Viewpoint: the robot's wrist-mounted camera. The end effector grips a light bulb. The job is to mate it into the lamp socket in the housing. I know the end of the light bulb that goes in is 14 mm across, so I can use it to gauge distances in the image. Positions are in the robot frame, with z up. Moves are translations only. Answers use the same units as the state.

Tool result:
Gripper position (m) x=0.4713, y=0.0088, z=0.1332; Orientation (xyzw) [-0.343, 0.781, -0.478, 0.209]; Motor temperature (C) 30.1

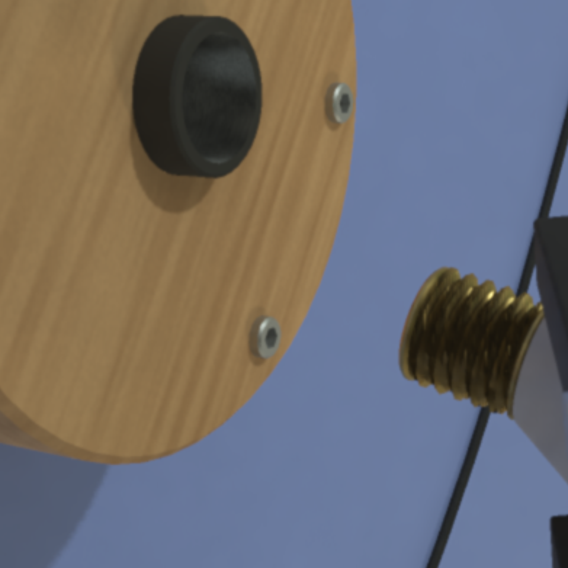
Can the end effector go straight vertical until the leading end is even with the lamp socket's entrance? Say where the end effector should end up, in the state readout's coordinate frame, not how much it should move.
x=0.4713, y=0.0088, z=0.1067
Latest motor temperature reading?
30.1 C
